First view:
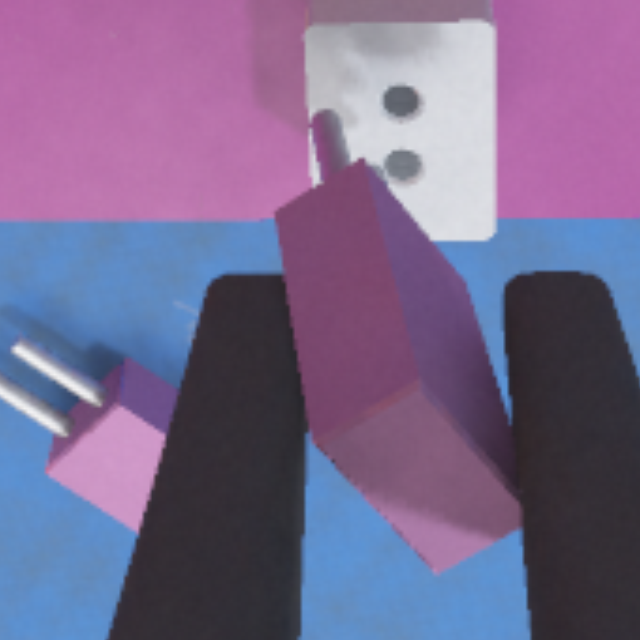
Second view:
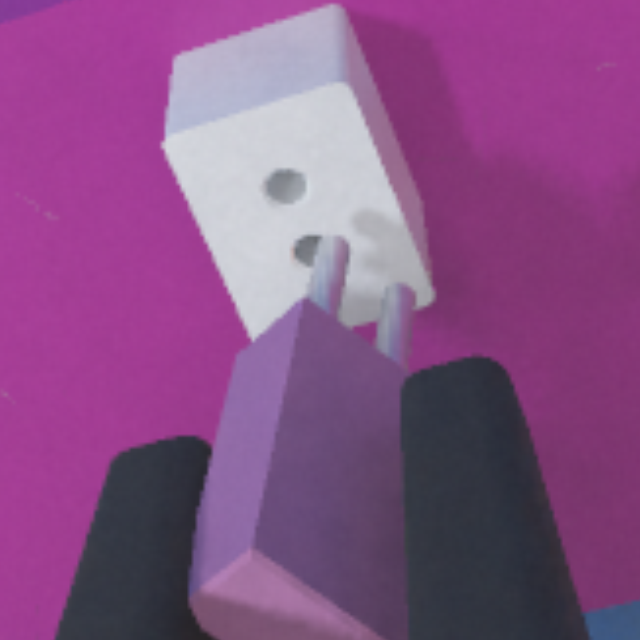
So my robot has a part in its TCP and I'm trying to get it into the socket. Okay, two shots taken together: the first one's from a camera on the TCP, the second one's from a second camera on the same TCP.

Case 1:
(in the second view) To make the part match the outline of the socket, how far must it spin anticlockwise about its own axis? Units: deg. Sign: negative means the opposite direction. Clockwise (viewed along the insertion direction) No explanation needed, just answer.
-31
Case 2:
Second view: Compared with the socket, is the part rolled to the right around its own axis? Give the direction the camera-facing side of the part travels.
no
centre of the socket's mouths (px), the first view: (401, 135)
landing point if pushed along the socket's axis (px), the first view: (348, 111)
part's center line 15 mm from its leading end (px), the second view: (338, 448)
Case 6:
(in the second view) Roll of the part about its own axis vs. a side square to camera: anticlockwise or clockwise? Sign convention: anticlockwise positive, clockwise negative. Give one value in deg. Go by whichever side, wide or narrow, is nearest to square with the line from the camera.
-32
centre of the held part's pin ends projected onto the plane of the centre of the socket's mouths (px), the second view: (363, 231)
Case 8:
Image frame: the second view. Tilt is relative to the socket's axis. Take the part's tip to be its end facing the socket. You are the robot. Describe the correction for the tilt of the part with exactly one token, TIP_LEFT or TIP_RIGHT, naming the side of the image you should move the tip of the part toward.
TIP_LEFT
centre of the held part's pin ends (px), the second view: (366, 272)
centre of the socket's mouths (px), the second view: (300, 222)
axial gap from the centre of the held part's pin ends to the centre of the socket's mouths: 4.3 mm
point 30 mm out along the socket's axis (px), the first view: (410, 482)
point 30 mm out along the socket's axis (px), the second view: (307, 576)
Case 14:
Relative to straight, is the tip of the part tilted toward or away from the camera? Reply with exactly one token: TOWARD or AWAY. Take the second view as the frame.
TOWARD
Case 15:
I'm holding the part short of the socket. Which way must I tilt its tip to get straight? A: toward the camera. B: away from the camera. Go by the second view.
B
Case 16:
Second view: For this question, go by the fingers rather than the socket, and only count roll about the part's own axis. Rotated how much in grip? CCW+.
+31°
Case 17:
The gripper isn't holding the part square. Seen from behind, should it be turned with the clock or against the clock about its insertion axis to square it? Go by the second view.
It should be turned with the clock.
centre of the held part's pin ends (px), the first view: (347, 149)
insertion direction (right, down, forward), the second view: [0.08, -0.44, 0.90]
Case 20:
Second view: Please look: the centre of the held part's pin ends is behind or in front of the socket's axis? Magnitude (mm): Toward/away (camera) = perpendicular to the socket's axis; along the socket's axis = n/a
0.9 mm behind
